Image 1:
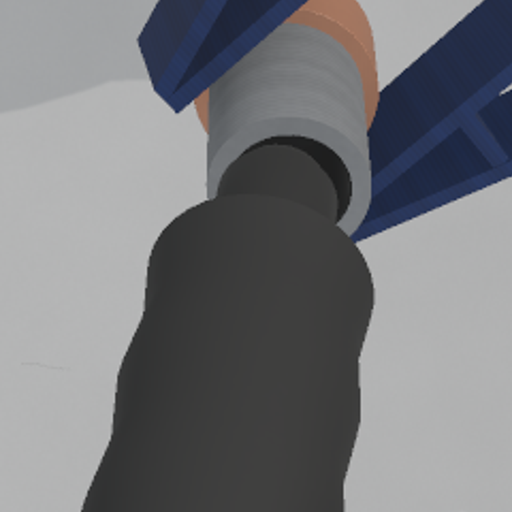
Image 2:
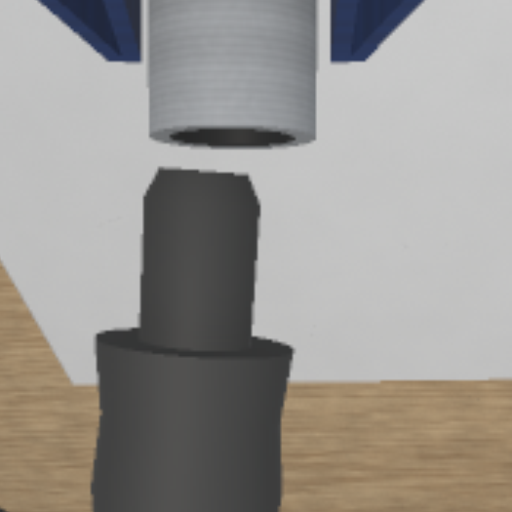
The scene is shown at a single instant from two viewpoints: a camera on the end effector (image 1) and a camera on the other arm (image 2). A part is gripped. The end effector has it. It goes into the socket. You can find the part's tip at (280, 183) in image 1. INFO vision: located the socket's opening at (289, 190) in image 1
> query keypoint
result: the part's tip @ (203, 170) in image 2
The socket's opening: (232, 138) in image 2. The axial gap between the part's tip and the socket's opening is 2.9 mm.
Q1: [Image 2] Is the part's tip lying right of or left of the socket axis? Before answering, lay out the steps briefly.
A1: Leading end at (203, 170), socket at (232, 138)
Gap along the axis ≈ 2.9 mm
Pushed straight in, it lands at (203, 136)
Its miss has a component of 28.9 px left
Scale that way ≈ 11.36 px/mm
Offset = 28.9 / 11.36 = 2.5 mm
So: Left
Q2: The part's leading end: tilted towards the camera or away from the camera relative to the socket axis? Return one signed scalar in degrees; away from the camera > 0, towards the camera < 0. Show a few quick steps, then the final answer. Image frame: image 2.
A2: If it were straight, the part would be seen about 84° from end-on
It's seen about 90° from end-on
Its back end leans 90 - 84 = 6° away from the camera, so its leading end points towards the camera
So: -6
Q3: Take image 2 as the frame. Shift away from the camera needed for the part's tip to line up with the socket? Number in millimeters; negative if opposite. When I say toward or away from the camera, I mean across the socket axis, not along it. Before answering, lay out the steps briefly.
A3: Image 2: leading end at (203, 170), socket at (232, 138)
Image 1: leading end at (280, 183), socket at (289, 190)
Let g be the gap along the axis, d the offset away from image 2's camera, and s the offset to the right in image 2
s ≈ -2.5 mm
In image 2 it looks 2.7 mm out along the axis: 0.99 g + 0.13 d = 2.7
In image 1 it looks -0.7 mm across the axis (right is positive): -0.83 d + 0.56 s = -0.7
Solving: g = 2.8 mm, d = -0.8 mm
So: +0.8
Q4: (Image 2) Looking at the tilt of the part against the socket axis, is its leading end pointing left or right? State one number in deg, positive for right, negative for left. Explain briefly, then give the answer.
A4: Leading end at (203, 170)
20 mm back along its center line: (192, 395)
If it were straight, that would be at (205, 399)
The difference has a component of 13.5 px left
At about 10.78 px/mm, that's 13.5 / 10.78 = 1.3 mm
Its back end leans asin(1.3 / 20) = 4° that way, so its leading end points right
So: +4
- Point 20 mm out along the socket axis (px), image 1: (294, 331)
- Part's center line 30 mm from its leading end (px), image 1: (237, 414)
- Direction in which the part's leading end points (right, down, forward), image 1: [0.06, -0.74, 0.67]
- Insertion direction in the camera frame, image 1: [-0.07, -0.74, 0.67]
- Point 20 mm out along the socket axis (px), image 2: (232, 367)
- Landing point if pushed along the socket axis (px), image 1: (280, 165)
